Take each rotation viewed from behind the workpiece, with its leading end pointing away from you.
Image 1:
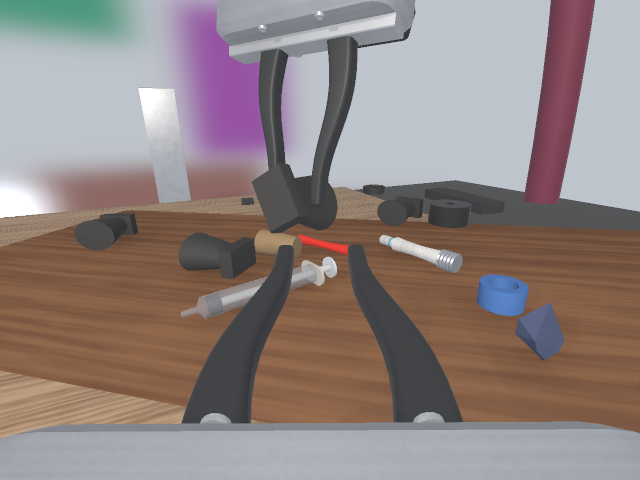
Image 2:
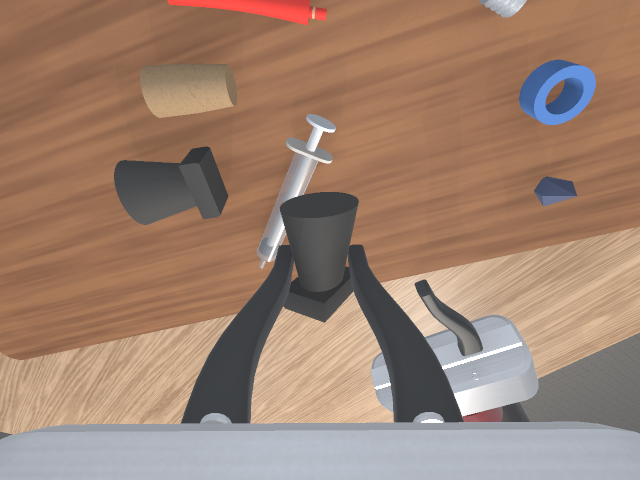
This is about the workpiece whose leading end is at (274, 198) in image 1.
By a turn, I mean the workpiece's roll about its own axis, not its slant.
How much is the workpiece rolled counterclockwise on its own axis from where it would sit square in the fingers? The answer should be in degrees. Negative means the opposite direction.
-31
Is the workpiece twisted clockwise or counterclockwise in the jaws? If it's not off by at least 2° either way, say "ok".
Clockwise
